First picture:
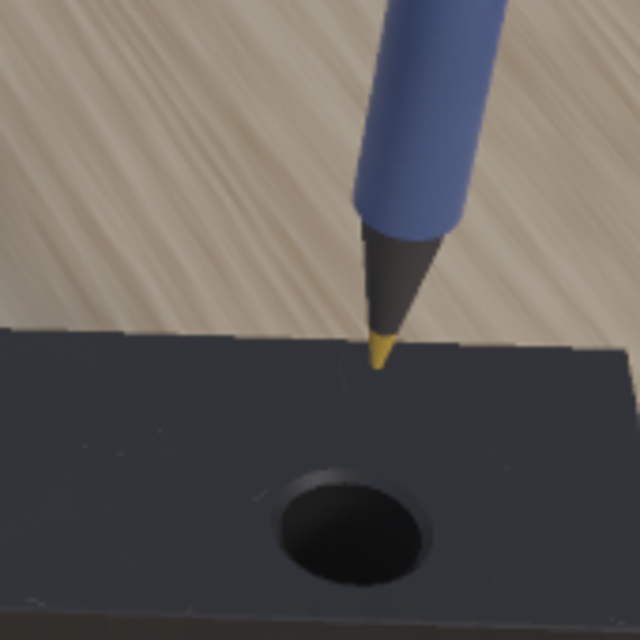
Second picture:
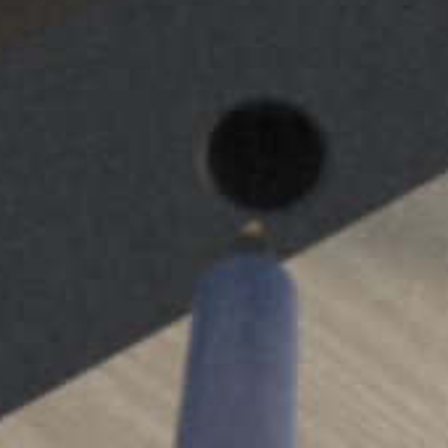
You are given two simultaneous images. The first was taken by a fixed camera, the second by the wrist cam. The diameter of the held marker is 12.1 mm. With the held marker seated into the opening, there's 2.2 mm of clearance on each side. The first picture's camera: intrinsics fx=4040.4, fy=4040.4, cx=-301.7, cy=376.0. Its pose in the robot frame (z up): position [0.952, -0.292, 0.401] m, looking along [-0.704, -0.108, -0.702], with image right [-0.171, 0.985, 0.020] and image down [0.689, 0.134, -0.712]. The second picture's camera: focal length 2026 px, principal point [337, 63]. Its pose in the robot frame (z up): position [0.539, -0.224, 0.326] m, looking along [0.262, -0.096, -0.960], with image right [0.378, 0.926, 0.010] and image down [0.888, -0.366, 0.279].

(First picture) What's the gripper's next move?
It's lined up and straight, so guide it straight in.
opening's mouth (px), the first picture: [351, 526]
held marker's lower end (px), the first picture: [376, 364]
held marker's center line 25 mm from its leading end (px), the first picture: [408, 198]
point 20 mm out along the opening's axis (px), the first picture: [375, 405]
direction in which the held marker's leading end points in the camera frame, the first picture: [-0.02, 0.71, 0.70]
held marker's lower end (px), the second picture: [253, 227]
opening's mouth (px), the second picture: [264, 160]
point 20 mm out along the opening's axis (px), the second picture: [260, 210]
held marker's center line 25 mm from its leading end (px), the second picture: [246, 304]
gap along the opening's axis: 26 mm
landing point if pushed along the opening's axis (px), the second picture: [258, 160]
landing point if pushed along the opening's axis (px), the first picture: [345, 524]
